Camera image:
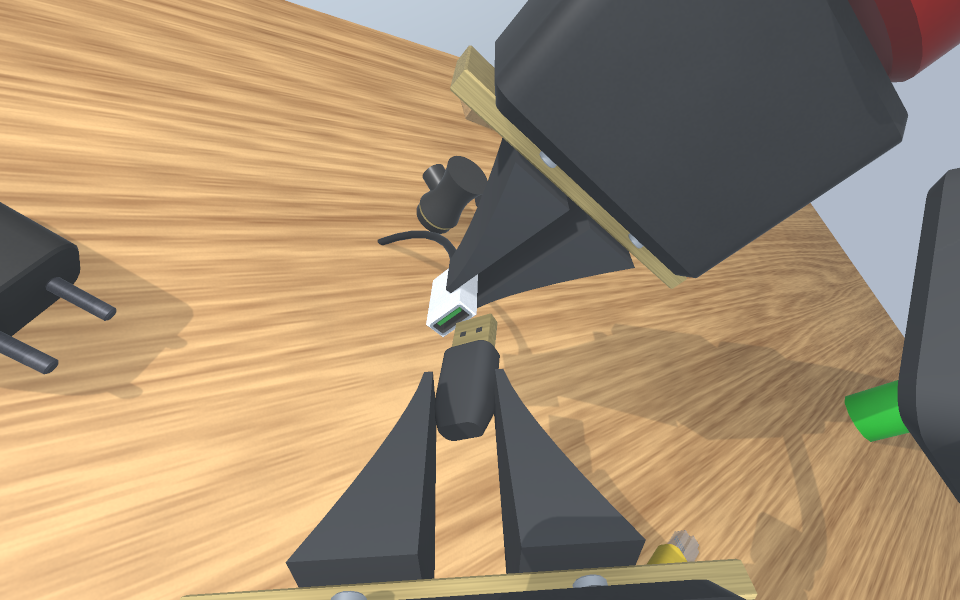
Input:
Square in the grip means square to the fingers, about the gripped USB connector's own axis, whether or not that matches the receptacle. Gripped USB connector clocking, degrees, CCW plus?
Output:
+27.9°

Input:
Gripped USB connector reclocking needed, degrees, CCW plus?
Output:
-27.9°

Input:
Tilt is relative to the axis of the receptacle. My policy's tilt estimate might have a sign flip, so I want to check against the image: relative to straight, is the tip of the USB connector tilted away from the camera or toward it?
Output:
The tip is tilted toward the camera.

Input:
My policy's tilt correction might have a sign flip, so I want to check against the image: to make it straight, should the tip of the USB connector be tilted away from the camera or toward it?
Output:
The tip should be tilted away from the camera.

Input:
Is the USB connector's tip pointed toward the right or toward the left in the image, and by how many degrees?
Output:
Toward the right, 4.4°

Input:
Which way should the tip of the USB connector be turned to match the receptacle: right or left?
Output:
Left

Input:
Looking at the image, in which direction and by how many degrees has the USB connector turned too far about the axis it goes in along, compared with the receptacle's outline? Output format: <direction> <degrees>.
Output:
clockwise 15.5

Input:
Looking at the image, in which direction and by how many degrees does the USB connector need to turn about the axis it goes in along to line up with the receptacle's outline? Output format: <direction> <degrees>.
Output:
counterclockwise 15.5

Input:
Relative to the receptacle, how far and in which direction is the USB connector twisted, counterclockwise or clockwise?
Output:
It's twisted 15.5° clockwise.

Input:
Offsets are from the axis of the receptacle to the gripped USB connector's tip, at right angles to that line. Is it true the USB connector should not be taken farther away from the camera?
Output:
No

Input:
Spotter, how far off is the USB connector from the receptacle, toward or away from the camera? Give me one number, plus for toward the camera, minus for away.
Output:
+6 mm

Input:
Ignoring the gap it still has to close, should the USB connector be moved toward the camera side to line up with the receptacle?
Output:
No

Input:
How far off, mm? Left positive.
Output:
-8 mm

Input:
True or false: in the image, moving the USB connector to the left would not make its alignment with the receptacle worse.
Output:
True
